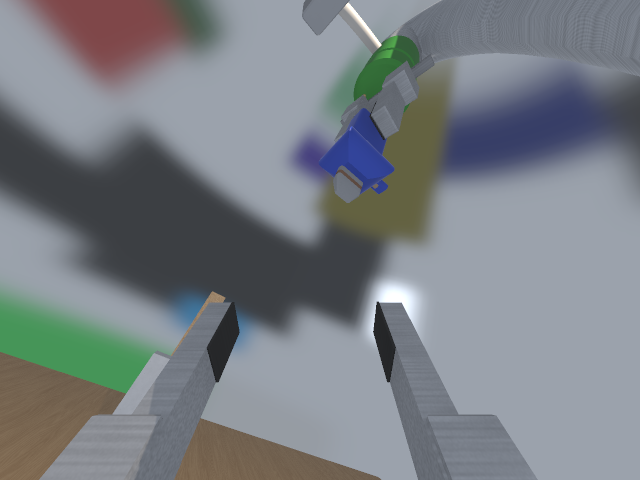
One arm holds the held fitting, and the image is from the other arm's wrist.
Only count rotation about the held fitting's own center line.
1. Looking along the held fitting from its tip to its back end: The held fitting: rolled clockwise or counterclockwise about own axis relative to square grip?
counterclockwise
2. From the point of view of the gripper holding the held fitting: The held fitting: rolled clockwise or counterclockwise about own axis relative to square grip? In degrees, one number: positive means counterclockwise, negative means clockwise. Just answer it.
-12
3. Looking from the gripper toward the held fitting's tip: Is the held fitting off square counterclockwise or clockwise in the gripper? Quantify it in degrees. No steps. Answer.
clockwise, 12 deg
